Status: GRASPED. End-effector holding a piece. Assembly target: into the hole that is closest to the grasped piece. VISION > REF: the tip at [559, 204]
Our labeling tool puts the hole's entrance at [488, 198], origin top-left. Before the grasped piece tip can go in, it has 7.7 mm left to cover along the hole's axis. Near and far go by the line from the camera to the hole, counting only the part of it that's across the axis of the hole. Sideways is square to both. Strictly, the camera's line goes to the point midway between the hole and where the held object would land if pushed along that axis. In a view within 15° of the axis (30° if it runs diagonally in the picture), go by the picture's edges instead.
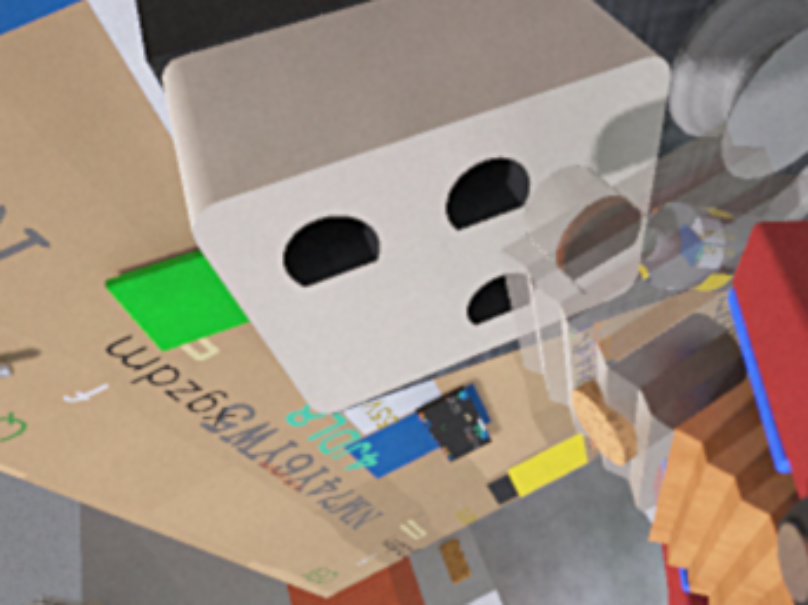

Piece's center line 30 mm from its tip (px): [693, 328]
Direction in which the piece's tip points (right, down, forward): [-0.53, -0.67, 0.53]
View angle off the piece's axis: 52°
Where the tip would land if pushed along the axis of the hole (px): [537, 176]
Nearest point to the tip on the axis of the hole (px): [508, 227]
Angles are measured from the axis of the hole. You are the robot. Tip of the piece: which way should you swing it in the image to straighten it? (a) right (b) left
a
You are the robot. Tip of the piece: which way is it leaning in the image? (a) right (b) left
b
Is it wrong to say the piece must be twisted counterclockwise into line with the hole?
Yes
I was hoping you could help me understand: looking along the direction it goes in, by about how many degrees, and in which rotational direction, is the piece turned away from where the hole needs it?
4° counterclockwise
